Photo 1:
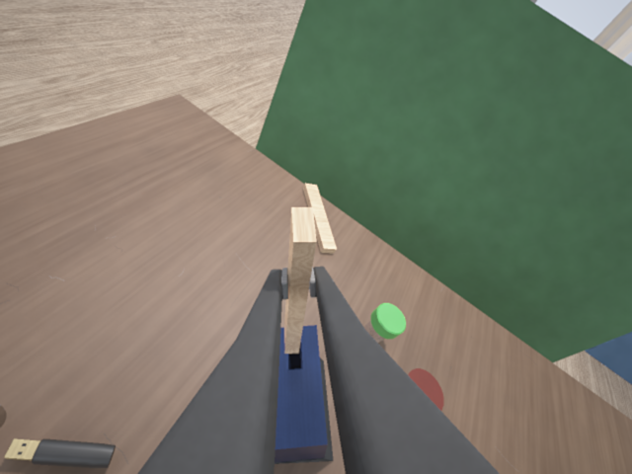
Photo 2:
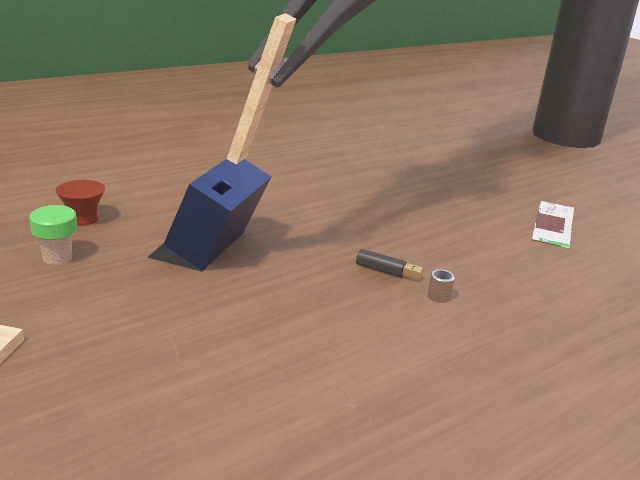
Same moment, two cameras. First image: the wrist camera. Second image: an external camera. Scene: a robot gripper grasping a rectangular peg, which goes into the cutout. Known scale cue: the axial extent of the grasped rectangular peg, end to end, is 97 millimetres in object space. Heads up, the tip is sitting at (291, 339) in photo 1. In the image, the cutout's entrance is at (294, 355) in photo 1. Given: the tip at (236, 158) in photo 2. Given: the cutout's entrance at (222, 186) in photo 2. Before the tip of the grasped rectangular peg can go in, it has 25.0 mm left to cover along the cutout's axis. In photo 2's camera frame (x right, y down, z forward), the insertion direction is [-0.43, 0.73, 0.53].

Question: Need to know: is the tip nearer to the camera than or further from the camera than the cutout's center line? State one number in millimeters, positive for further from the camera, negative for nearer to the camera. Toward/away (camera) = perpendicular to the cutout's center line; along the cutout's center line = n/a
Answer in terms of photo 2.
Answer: -0.2
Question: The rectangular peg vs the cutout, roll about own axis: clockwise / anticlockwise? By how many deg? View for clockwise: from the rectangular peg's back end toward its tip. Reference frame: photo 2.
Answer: 0°
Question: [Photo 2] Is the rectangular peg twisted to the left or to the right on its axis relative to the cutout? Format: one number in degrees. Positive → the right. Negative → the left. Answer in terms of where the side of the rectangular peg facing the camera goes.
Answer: 0
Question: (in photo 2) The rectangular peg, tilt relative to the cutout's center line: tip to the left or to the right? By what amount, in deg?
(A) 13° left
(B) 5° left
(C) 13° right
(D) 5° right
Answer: D
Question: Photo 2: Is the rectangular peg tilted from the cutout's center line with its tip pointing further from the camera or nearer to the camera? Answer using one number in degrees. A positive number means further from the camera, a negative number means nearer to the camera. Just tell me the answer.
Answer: -1
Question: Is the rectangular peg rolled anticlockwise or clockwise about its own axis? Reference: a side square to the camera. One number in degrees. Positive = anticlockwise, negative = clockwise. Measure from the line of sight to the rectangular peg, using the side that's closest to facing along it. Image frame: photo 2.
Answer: -18
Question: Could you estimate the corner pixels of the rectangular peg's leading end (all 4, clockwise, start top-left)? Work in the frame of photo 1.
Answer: (284, 326), (297, 326), (298, 352), (284, 353)
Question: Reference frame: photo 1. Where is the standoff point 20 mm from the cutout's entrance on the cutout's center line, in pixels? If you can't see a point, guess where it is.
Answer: (293, 342)
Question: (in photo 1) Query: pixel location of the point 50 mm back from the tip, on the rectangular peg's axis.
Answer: (296, 294)
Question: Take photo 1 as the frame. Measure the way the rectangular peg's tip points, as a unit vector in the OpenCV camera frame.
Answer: [-0.10, 0.64, 0.76]
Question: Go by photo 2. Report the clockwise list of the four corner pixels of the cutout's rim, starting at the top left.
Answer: (211, 187), (222, 179), (232, 185), (221, 194)
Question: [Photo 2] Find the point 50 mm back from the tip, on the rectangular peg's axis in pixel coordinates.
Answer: (260, 89)
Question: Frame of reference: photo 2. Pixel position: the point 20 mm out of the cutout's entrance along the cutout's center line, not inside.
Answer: (233, 163)
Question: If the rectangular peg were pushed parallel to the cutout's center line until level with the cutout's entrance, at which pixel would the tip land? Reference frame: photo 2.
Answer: (223, 187)
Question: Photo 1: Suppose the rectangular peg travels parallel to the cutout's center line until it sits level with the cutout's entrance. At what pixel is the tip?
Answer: (293, 355)
